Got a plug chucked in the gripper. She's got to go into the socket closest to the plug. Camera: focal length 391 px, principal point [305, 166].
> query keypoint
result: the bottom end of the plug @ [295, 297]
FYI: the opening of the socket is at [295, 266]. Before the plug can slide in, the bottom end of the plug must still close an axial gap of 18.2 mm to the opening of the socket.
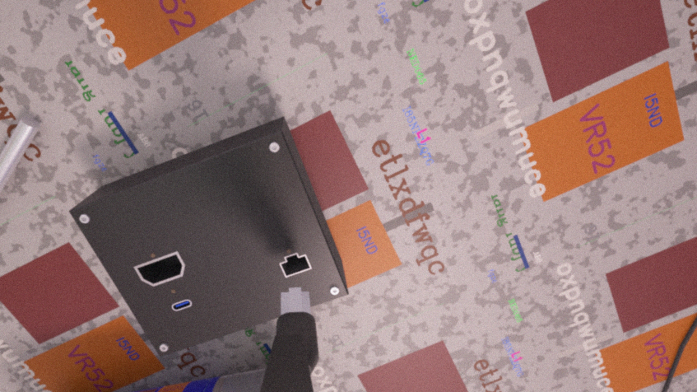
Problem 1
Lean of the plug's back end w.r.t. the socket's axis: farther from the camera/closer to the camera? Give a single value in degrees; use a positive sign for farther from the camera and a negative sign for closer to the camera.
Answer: +3

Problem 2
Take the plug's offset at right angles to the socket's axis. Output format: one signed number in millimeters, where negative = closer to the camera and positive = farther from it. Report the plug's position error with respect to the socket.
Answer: 4.0
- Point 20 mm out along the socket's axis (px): [295, 292]

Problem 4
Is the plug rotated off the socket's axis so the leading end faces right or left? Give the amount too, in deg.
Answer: Left, 2 degrees
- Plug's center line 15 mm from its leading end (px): [296, 324]

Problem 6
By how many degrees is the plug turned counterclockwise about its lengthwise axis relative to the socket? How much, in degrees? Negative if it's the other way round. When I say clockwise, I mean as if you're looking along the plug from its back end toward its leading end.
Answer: -21

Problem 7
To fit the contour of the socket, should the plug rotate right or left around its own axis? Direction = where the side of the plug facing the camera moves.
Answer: Left
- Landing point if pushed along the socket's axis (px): [295, 273]
